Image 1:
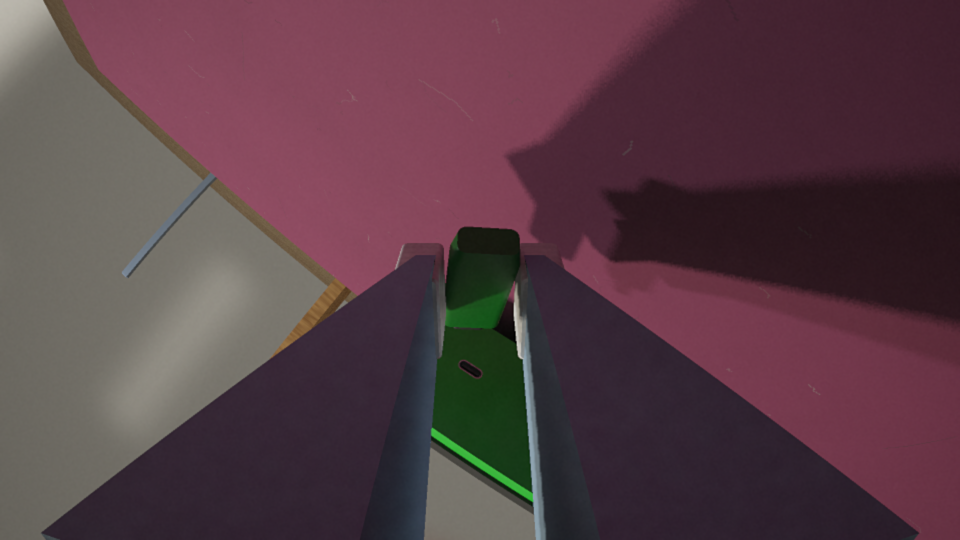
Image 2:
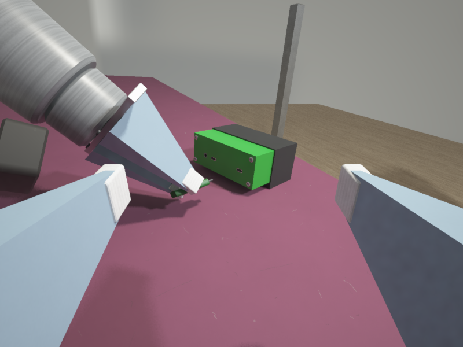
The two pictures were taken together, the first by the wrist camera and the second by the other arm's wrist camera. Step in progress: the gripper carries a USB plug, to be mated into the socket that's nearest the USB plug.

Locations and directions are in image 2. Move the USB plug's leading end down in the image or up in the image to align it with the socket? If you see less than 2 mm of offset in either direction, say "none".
none

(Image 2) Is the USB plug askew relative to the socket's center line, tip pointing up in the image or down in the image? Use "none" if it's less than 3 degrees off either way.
none

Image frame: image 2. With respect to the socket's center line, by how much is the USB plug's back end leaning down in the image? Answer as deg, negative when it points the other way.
+1

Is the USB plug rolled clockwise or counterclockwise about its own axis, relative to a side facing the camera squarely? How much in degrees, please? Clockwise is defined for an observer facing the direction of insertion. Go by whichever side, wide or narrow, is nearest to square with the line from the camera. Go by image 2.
Can't tell exactly from this view: probably between 16 degrees clockwise and 31 degrees counterclockwise. I'd look again from closer, or from another side.

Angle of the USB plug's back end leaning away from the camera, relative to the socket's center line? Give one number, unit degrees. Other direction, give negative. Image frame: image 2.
+6

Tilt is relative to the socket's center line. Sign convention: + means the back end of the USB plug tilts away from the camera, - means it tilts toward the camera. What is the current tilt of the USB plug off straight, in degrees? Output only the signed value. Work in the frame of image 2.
+6

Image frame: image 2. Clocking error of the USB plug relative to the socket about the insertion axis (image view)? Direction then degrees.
CCW 34 deg

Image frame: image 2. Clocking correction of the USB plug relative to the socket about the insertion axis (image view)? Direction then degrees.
CW 34 deg
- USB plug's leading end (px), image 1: (467, 325)
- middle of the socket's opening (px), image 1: (470, 369)
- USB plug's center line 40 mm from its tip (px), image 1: (485, 253)
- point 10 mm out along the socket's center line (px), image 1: (469, 361)
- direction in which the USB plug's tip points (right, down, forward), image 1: [-0.11, 0.46, 0.88]
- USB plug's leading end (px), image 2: (211, 180)
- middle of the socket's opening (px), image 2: (239, 170)
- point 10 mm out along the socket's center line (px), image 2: (233, 172)
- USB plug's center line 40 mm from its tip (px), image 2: (178, 192)
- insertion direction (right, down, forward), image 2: [0.69, -0.25, 0.68]
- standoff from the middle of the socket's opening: 45 mm
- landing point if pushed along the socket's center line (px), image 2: (239, 170)
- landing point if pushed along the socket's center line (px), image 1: (470, 369)

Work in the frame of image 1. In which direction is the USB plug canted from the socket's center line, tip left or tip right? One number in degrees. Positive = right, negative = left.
-6
